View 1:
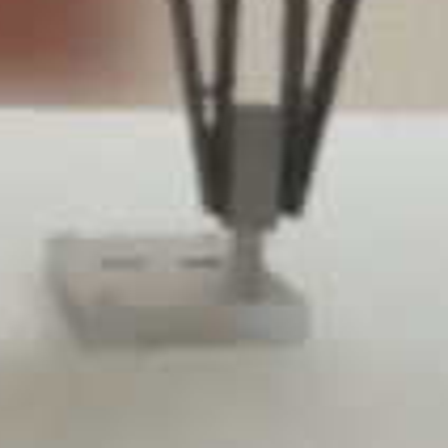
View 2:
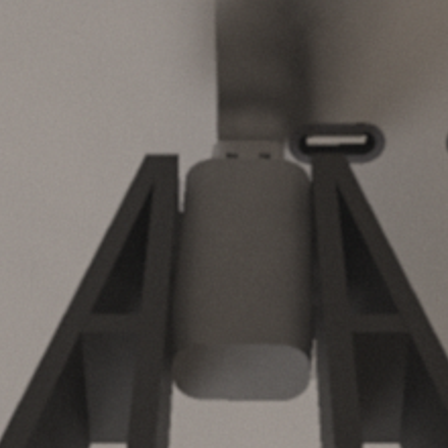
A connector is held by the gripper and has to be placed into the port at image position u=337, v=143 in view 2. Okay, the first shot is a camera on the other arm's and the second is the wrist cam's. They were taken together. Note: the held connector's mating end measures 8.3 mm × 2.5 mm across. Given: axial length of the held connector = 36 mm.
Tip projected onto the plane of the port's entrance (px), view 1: (246, 261)
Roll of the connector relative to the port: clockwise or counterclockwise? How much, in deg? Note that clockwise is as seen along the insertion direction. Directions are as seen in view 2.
0°
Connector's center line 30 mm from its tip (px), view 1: (255, 130)
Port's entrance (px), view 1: (202, 262)
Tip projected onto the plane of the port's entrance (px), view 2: (248, 146)
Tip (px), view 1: (246, 260)
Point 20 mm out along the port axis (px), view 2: (356, 241)
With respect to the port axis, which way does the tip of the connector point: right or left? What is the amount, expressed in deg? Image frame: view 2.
Right, 4°
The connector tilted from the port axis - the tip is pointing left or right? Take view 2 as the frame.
Right
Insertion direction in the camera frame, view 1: [-0.02, 1.00, 0.07]
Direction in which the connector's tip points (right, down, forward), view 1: [-0.07, 1.00, -0.02]
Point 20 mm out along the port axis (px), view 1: (205, 176)
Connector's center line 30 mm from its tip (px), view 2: (242, 326)
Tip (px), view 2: (248, 148)
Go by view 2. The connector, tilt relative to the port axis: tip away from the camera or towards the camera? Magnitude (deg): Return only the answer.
Towards, 4°
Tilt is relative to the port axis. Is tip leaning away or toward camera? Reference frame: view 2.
toward
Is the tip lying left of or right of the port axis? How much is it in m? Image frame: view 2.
Left, 0.010 m
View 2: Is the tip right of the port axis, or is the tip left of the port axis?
Left
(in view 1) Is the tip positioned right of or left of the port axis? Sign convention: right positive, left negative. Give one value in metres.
0.010
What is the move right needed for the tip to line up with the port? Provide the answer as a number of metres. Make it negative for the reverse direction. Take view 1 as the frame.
-0.010
